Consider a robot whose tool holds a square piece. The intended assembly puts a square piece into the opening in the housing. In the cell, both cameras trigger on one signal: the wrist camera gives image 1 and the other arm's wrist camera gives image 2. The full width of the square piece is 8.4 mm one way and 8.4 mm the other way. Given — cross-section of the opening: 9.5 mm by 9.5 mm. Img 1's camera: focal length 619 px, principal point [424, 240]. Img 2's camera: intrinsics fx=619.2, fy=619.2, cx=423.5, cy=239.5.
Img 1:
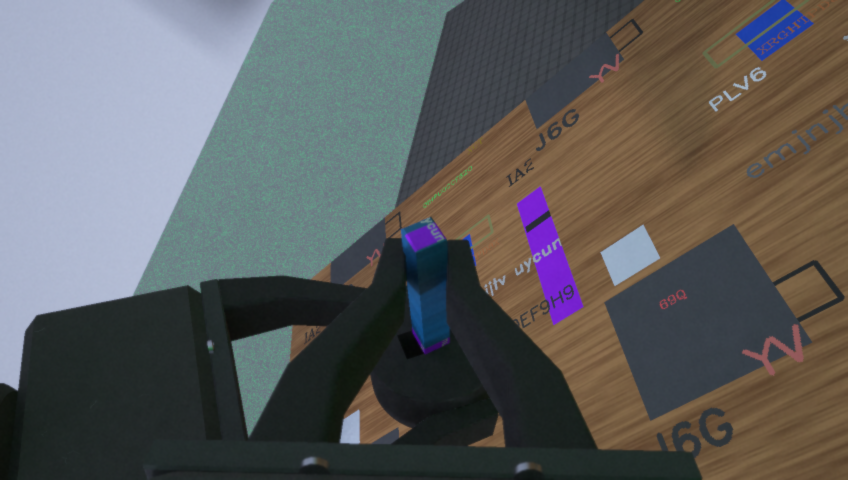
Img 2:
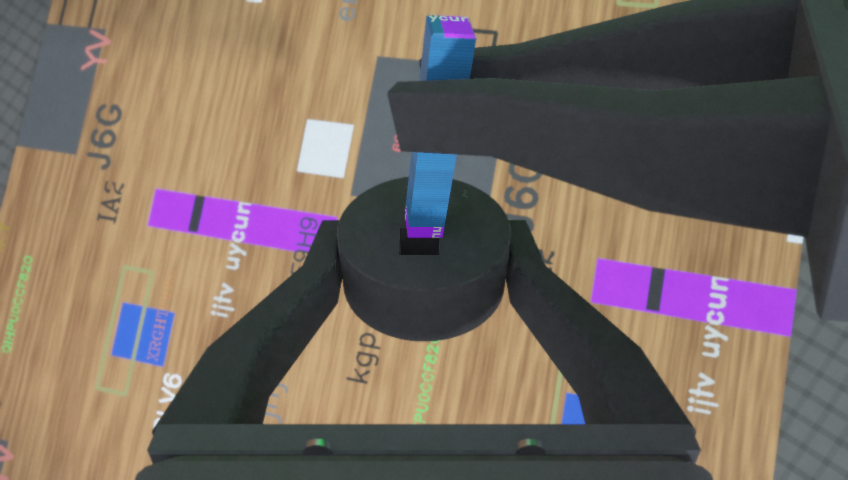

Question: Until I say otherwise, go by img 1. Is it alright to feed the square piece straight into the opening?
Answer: No. Swing the square piece's tail end 6 deg away from the camera, pivoting on its tip. Roll it 6 deg clockwise, as seen from its tail end. Shift the square piece 4.5 mm left. Then guide it straight in.
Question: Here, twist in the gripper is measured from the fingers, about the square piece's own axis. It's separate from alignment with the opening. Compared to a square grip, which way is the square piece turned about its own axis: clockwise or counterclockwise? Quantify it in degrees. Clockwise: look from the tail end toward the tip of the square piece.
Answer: 28 deg counterclockwise
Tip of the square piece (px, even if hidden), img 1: [431, 338]
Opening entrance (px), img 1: [416, 342]
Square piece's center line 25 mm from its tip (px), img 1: [427, 293]
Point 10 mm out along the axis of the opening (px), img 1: [414, 322]
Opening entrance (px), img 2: [419, 241]
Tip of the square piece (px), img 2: [423, 227]
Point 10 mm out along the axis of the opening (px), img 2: [419, 208]
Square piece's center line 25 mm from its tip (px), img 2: [434, 142]
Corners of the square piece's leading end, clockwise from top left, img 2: [406, 216], [436, 216], [439, 237], [409, 237]
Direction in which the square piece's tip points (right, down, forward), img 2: [-0.10, 0.72, 0.69]
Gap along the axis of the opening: 0.6 mm
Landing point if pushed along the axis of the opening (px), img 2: [423, 228]
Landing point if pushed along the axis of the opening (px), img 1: [431, 339]
